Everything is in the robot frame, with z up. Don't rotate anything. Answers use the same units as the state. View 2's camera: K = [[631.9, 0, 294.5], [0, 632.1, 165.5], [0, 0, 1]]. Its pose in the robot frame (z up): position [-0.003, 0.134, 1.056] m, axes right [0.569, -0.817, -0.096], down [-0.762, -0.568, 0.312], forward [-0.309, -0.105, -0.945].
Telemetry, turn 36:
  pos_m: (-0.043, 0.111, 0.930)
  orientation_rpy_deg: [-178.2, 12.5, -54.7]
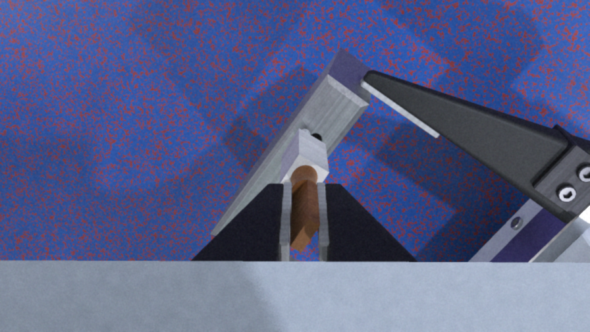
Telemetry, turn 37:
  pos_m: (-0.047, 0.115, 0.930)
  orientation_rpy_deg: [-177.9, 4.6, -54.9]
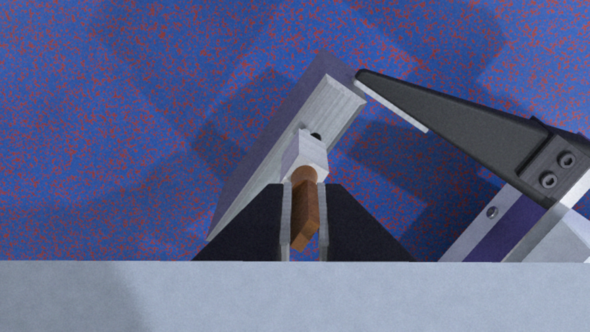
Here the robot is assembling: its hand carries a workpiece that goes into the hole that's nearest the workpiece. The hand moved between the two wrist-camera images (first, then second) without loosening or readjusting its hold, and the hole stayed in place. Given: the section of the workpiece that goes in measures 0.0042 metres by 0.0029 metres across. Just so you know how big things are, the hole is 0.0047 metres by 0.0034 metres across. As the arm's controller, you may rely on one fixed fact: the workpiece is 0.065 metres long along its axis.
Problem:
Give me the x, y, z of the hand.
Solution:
(-0.047, 0.115, 0.930)
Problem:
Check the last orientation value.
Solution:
[-177.9, 4.6, -54.9]
